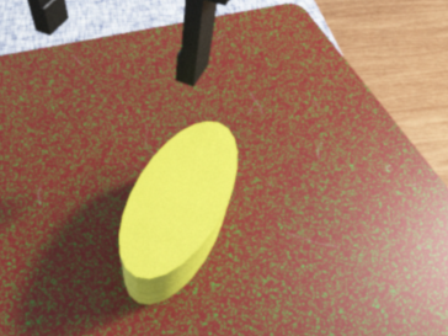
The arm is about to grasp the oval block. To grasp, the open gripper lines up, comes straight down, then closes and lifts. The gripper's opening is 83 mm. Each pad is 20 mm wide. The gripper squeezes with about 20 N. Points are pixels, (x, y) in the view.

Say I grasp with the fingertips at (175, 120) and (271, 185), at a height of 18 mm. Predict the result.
It slips out as the fingers close.
